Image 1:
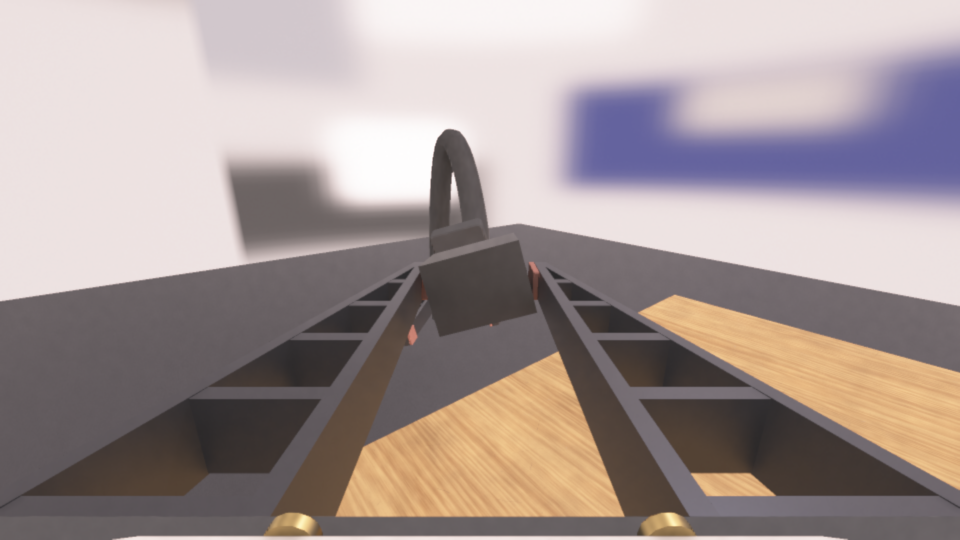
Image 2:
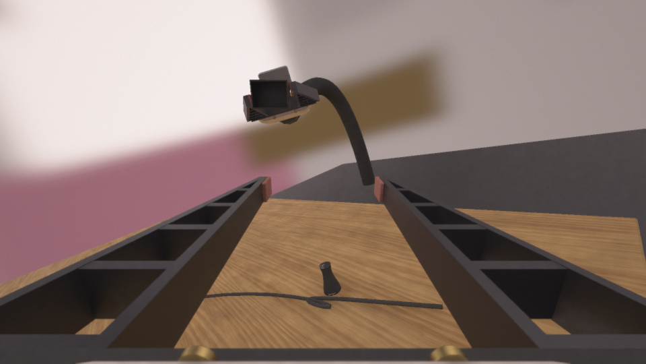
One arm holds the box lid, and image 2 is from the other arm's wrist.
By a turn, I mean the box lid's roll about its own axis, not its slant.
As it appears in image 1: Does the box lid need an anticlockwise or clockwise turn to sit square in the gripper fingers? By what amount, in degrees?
Clockwise, 15°
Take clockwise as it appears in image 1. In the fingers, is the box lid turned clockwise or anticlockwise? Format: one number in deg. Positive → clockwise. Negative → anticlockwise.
-15
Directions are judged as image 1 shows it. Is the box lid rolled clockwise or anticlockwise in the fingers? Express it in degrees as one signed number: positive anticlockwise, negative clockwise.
15
